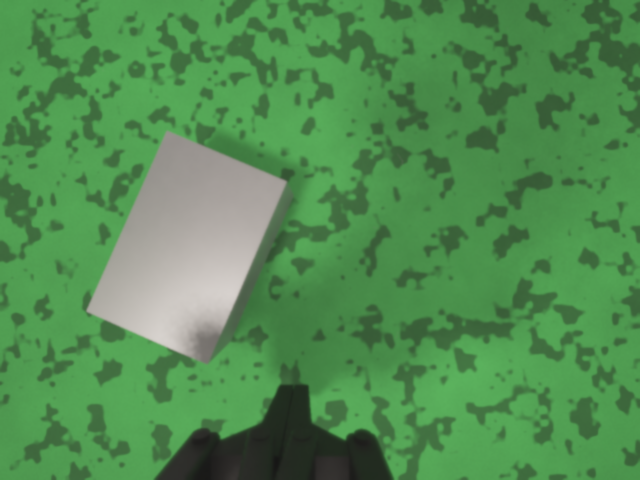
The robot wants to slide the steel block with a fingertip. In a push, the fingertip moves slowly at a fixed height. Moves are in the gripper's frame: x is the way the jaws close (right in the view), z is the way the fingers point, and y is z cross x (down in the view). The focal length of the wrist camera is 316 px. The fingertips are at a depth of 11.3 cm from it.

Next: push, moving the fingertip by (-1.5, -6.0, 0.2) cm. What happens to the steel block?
It slides, and turns counterclockwise by about 25° (seen from above).
